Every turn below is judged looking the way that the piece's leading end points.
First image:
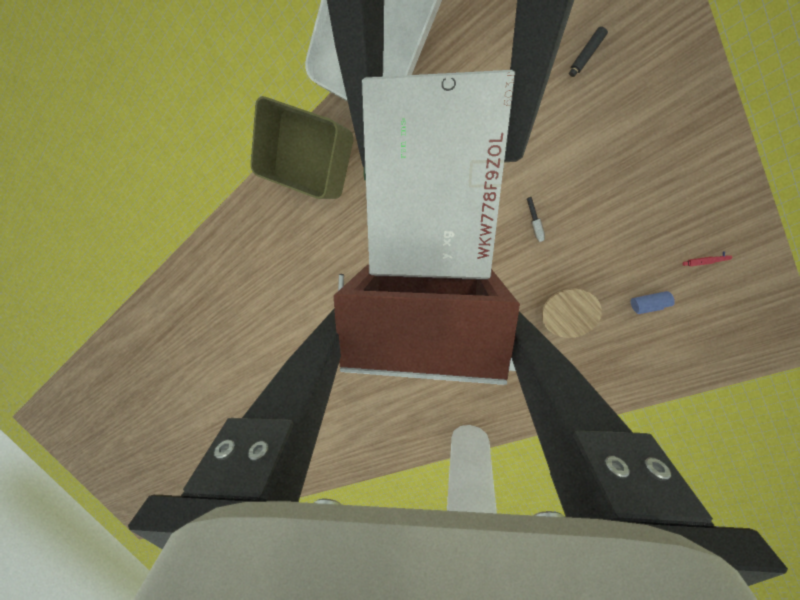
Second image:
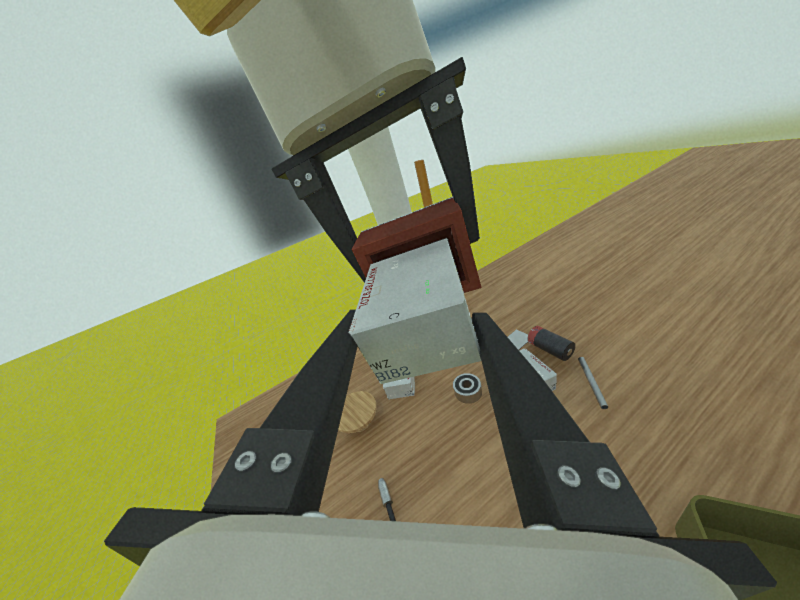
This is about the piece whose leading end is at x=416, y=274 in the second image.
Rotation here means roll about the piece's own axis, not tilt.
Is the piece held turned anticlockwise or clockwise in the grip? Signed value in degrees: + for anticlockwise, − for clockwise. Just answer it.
21.0
